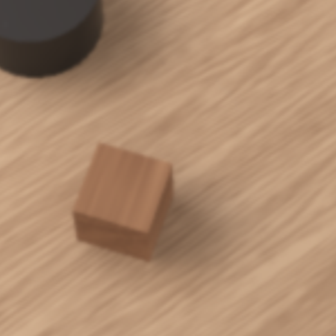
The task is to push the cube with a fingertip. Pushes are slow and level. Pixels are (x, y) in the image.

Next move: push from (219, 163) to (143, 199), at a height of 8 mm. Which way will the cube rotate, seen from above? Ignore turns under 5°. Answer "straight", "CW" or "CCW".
straight
